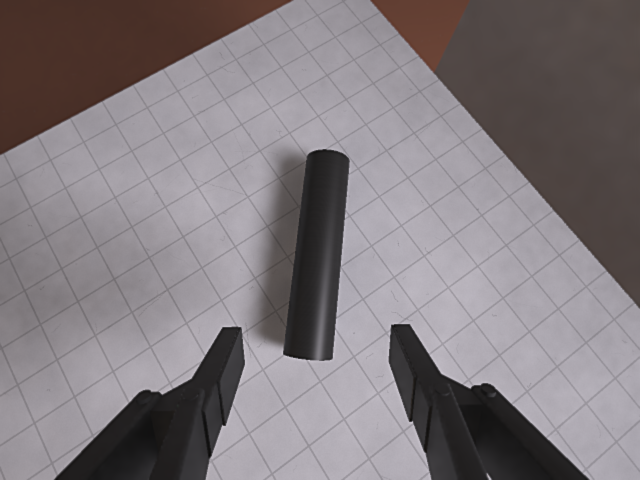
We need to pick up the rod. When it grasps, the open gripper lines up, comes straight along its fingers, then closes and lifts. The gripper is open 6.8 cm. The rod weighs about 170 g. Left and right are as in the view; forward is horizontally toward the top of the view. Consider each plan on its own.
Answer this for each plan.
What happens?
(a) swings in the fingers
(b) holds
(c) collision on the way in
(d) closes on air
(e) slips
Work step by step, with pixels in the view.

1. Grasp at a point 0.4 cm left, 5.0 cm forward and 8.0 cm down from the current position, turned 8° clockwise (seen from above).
Open fingertips: (267, 257) and (356, 268)
Their height above the table: 4.0 cm
Way in: clear.
The fingers overlap it by 0.4 cm from their tips.
They meet a corner or a slope.
That's too steep for friction to hold.
Answer: e

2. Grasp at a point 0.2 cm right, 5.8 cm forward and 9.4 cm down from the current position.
Open fingertips: (277, 256) and (361, 254)
Their height above the table: 2.6 cm
Way in: clear.
The fingers overlap it by 2.0 cm from their tips.
Width at the pads: 3.7 cm
Once gripped, the pads press on it about 10° from head-on.
Weight: about 170 g
Center of mass: (318, 251)
The pads can hold that.
Answer: b

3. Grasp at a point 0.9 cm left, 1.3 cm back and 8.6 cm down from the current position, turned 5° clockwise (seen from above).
Open fingertips: (257, 347) and (350, 354)
Their height above the table: 3.5 cm
Way in: clear.
The fingers overlap it by 0.6 cm from their tips.
They meet a corner or a slope.
That's too steep for friction to hold.
Answer: e

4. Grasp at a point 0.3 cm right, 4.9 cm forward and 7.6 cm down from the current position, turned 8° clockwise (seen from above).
Open fingertips: (275, 258) and (366, 269)
Their height above the table: 4.5 cm
Way in: clear.
Between the pads: nothing. They close 0.2 cm short of it.
Answer: d

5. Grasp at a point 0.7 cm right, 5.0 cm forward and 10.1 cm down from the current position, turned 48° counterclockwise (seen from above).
Open fingertips: (297, 298) and (351, 236)
Their height above the table: 1.9 cm
Way in: a finger hits the rod at (310, 326).
Answer: c
